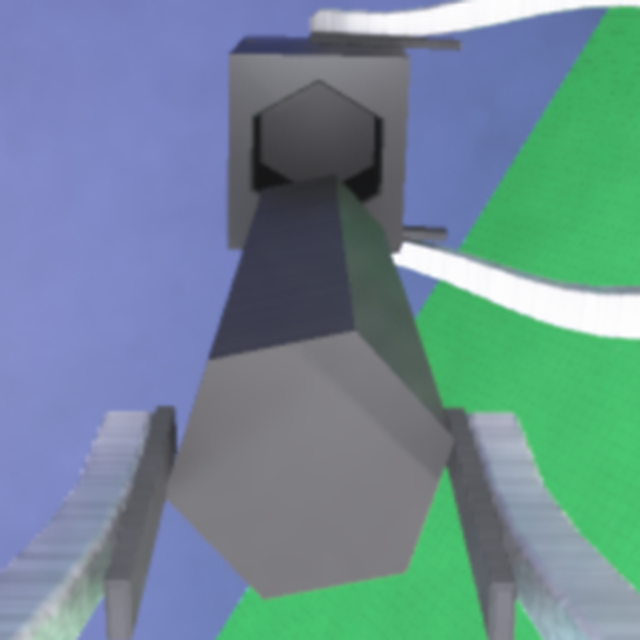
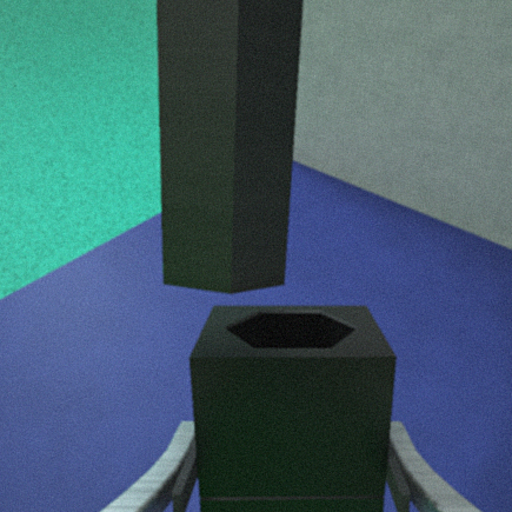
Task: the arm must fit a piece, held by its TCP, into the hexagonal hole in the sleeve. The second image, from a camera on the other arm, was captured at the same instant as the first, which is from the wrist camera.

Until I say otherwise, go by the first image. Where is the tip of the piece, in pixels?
[311, 243]

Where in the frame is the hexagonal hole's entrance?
[316, 155]

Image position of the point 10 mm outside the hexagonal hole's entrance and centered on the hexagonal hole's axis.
[316, 163]

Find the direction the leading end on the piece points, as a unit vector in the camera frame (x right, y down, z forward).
[0.02, -0.16, 0.99]

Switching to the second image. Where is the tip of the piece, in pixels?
[221, 276]

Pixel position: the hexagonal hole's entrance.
[291, 327]

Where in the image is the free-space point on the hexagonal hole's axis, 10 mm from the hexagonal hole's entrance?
[291, 289]

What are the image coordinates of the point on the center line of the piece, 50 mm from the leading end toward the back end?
[226, 43]

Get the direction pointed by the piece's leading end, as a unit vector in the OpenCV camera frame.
[-0.07, 0.93, 0.35]

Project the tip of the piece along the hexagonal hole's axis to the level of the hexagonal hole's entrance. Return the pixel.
[224, 326]

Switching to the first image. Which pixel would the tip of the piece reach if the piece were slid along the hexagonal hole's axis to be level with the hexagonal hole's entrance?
[312, 229]

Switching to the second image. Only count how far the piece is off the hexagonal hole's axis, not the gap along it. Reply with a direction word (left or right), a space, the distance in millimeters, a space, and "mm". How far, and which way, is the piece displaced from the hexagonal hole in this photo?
left 17.2 mm

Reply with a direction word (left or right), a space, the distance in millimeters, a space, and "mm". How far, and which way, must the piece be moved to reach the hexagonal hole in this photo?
right 17.2 mm

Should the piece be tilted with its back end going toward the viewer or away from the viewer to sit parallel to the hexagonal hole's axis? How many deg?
away, 0.6 degrees

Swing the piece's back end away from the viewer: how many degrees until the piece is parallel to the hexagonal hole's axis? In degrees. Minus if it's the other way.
+0.6

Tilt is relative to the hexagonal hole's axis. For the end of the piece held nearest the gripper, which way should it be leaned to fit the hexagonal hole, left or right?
left

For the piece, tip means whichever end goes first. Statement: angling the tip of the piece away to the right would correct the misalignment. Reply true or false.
true

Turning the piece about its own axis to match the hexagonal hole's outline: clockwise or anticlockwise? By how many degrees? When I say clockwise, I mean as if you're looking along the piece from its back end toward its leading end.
anticlockwise, 16.6 degrees

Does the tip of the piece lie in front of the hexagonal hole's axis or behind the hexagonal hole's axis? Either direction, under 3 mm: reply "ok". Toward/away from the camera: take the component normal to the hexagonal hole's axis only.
ok
